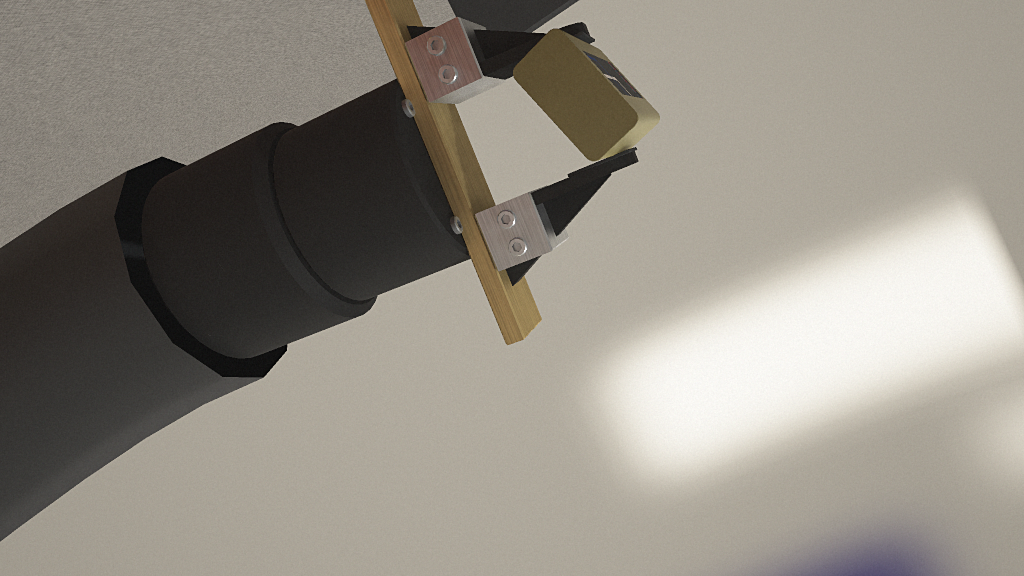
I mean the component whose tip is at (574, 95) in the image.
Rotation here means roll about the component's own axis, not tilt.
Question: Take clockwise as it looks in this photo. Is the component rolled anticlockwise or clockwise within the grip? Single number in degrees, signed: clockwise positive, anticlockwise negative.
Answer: -21.0
